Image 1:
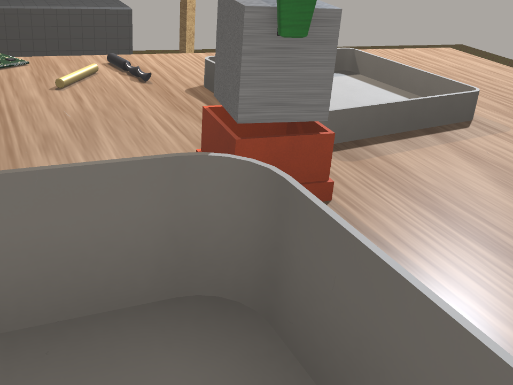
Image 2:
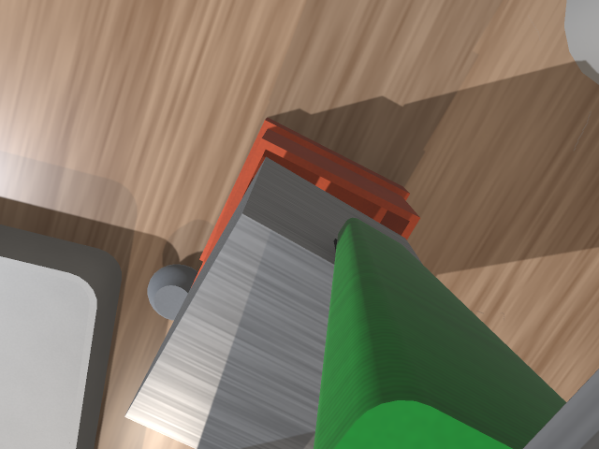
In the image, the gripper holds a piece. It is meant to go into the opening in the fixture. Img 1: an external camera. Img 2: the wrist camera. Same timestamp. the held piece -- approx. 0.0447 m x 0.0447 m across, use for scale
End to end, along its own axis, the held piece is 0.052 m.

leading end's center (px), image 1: [268, 107]
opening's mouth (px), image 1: [266, 119]
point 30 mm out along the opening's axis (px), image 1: [271, 58]
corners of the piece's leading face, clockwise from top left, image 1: [213, 95], [294, 94], [327, 120], [237, 123]
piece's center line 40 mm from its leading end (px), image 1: [275, 25]
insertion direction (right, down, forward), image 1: [-0.07, 0.90, 0.42]
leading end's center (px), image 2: [295, 263]
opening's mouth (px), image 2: [302, 254]
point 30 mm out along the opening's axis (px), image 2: [303, 302]
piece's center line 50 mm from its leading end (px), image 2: [293, 375]
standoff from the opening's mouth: 5 mm
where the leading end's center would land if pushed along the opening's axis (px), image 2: [296, 256]
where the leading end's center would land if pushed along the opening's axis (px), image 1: [267, 117]
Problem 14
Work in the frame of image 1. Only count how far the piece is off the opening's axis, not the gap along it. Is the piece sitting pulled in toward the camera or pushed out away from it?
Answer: Pushed out away from the camera, 2 mm.
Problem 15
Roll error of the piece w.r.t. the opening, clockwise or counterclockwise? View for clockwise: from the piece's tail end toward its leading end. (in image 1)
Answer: clockwise
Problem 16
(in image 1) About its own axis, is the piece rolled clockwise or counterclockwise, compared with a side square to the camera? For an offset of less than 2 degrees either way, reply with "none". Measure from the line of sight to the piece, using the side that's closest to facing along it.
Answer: counterclockwise
